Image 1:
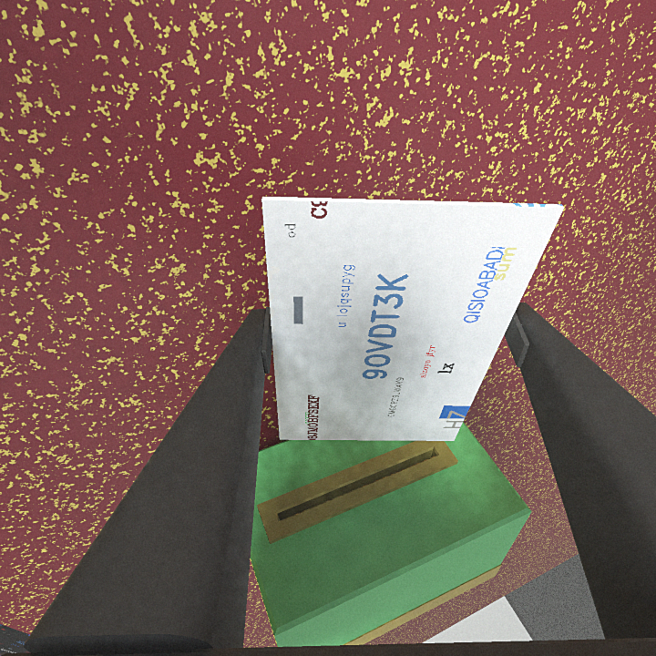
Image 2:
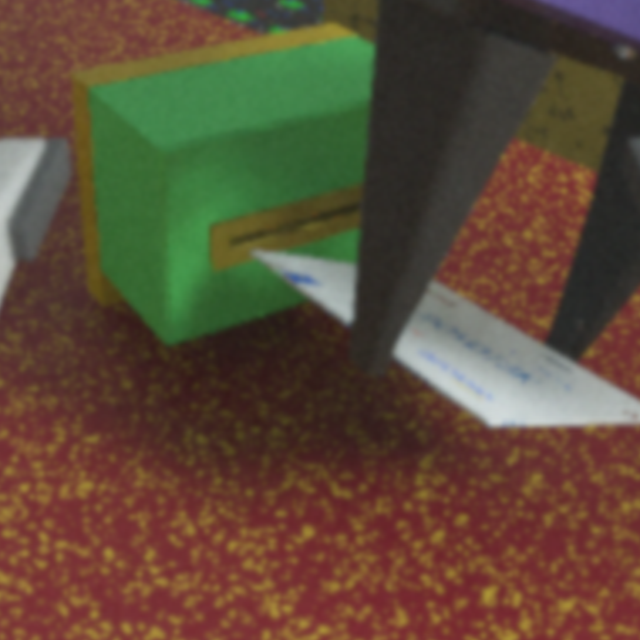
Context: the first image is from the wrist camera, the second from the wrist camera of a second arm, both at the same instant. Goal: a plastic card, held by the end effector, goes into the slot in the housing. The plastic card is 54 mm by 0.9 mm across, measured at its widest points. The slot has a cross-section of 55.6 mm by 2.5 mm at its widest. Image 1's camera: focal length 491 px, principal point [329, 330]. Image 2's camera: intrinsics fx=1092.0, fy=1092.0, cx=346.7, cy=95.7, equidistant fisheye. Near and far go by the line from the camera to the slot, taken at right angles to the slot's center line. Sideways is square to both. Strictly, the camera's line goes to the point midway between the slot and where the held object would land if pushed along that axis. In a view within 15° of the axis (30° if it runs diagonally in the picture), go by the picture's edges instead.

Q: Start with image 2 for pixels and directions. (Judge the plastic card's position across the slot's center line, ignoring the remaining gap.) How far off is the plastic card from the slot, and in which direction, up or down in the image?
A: 7 mm down
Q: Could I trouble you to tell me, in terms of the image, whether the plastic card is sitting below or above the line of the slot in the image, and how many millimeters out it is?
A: Below, 7 mm
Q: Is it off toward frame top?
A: No
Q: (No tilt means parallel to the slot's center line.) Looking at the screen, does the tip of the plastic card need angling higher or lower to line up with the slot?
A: Higher
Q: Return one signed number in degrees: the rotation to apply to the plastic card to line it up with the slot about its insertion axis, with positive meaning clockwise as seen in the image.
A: -23
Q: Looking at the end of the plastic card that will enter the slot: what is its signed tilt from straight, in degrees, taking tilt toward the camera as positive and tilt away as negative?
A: -5°
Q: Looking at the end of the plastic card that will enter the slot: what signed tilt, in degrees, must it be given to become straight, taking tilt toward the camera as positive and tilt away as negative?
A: 5°
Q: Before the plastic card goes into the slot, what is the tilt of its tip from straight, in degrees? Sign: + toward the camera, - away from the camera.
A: -5°
